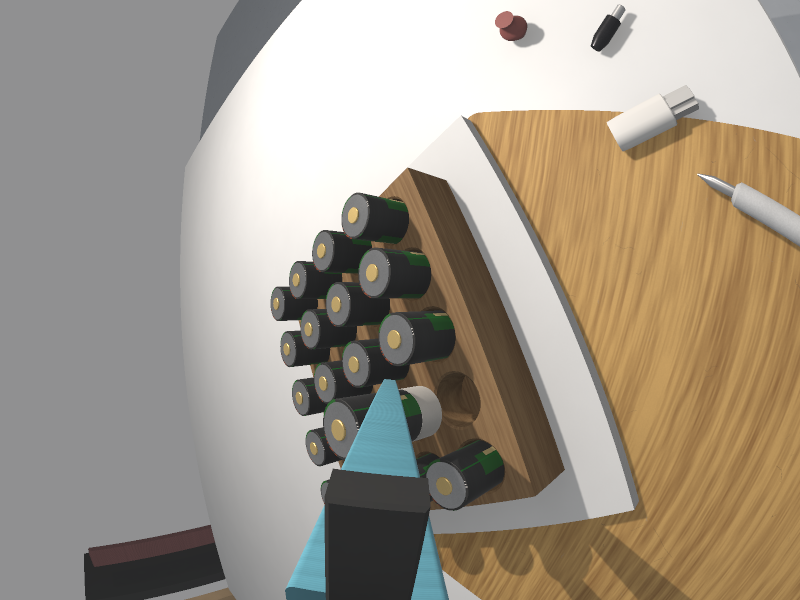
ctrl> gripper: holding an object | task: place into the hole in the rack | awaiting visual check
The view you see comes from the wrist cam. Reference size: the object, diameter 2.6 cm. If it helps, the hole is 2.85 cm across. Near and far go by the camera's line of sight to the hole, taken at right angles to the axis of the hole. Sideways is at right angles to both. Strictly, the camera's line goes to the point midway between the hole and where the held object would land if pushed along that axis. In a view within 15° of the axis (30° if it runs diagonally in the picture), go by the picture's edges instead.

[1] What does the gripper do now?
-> Swing the object's rear end 2.1° down in the image and 2.4° away from the camera, pivoting on its tip. Shift the object 9.5 mm toward the camera. Then guide it straight in.
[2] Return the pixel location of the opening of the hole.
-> x=456, y=400
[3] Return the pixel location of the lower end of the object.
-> x=422, y=411
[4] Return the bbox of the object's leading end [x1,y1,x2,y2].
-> [403, 385, 442, 436]
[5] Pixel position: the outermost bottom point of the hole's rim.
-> x=464, y=427
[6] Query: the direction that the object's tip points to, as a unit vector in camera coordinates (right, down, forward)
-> [0.71, 0.03, 0.70]
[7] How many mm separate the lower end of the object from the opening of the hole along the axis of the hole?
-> 16.1 mm
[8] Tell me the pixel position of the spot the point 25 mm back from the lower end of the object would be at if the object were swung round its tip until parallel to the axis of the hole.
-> x=384, y=422
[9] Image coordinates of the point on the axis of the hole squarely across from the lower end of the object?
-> x=435, y=407
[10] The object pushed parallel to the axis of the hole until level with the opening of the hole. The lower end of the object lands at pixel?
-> x=443, y=404
